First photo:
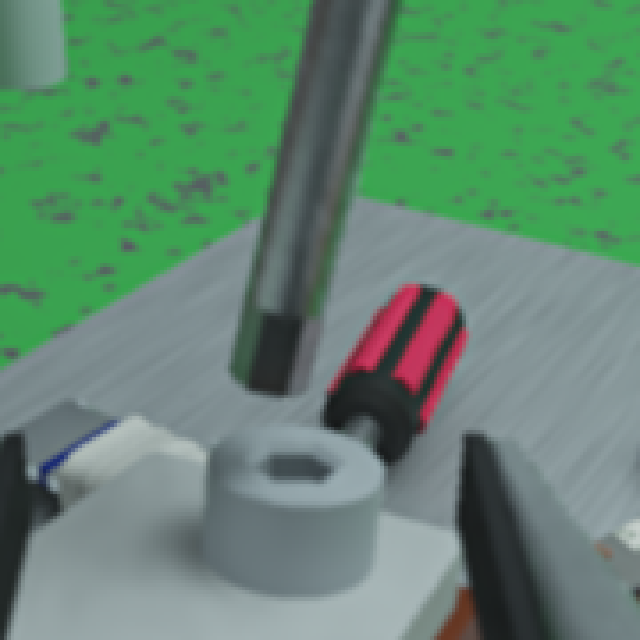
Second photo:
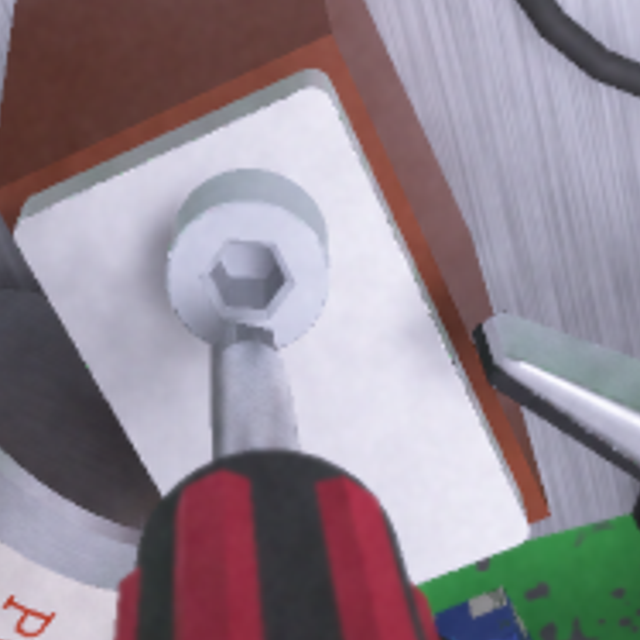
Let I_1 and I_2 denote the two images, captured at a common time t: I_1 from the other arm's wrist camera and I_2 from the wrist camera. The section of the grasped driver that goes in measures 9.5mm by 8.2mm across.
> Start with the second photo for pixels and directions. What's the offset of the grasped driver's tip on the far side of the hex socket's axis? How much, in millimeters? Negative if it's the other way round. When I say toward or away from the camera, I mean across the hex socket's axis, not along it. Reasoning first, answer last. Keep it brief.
The second photo: tip at [246, 355], hex socket at [247, 280]
The first photo: tip at [266, 386], hex socket at [295, 461]
Let g be the gap along the axis, d the offset away from the second photo's camera, and s the offset to the right in the second photo
s ≈ 0.4 mm
In the second photo it looks 9.3 mm out along the axis: 0.39 g + 0.92 d = 9.3
In the first photo it looks 8.2 mm out along the axis: 0.9 g - 0.28 d - 0.34 s = 8.2
Solving: g = 11.0 mm, d = 5.5 mm
Answer: 5.5

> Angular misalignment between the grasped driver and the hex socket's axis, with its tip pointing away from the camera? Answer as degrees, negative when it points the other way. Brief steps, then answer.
If it were straight, the grasped driver would be seen about 25° from end-on
It's seen about 17° from end-on
Its tail end leans 25 - 17 = 8° closer to the camera, so its tip points farther from the camera
Answer: 8

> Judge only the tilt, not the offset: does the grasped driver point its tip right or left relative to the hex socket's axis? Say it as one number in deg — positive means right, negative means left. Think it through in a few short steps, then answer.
Tip at [246, 355]
50 mm back along its center line: [261, 499]
If it were straight, that would be at [234, 567]
The difference has a component of 22.5 px right
At about 9.94 px/mm, that's 22.5 / 9.94 = 2.3 mm
Its tail end leans asin(2.3 / 50) = 3° that way, so its tip points left
Answer: -3

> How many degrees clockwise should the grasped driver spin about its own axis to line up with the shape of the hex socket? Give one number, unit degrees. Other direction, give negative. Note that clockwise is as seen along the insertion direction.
-7
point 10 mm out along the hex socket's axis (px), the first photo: [301, 384]
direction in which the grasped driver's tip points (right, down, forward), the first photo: [-0.21, 0.94, 0.27]
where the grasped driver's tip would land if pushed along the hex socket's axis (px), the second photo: [248, 319]
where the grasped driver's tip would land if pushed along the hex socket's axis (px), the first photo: [260, 472]

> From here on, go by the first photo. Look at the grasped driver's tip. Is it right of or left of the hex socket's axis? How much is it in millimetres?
4.0 mm left

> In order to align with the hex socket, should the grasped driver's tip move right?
yes
